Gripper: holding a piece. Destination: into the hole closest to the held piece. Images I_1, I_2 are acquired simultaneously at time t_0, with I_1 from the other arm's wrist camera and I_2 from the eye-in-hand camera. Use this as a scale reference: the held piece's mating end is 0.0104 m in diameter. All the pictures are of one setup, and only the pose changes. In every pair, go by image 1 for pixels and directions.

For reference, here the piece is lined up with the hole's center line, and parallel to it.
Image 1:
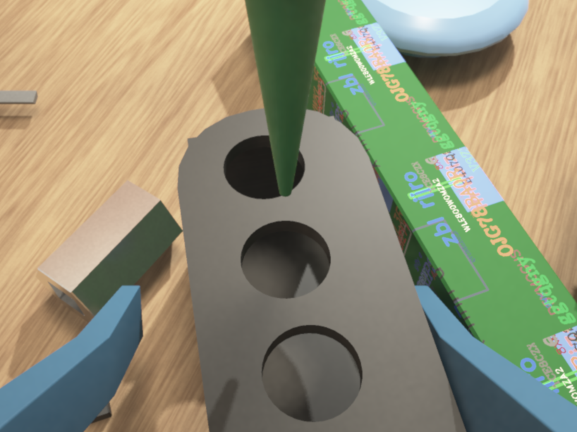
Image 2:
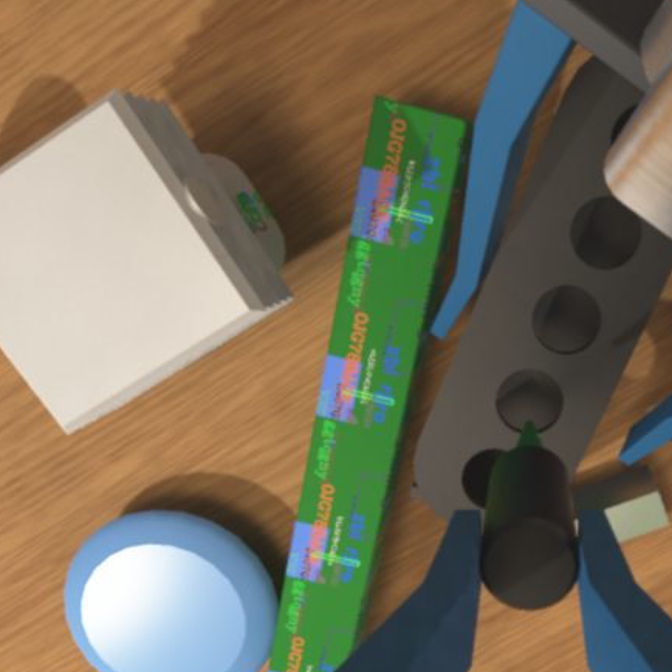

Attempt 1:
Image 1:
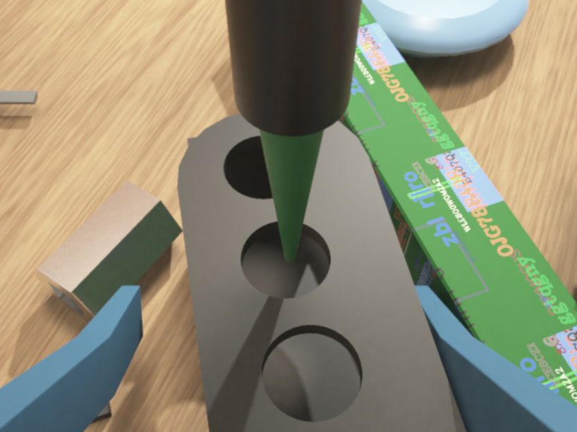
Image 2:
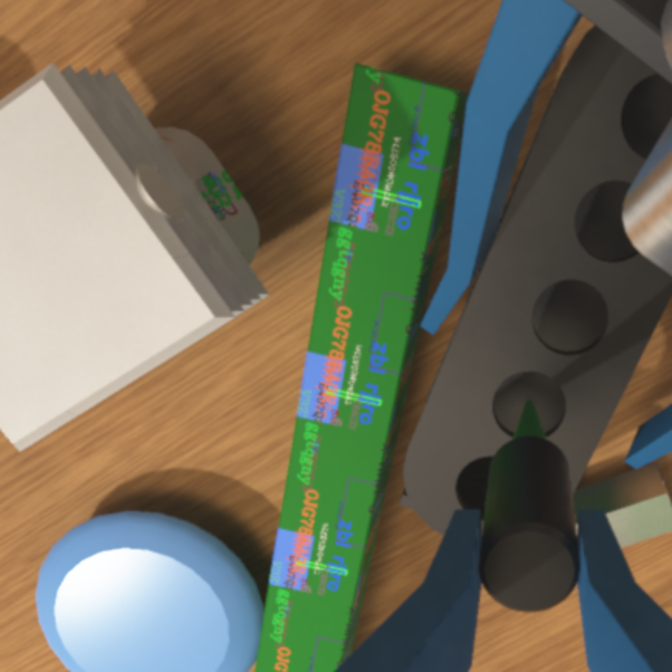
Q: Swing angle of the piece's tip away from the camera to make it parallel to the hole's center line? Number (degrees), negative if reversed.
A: 0
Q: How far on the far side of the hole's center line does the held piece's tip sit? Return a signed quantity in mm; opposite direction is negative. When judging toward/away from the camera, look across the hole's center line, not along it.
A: -1.4
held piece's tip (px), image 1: (290, 257)
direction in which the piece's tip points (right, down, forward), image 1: [0.02, 0.53, 0.85]
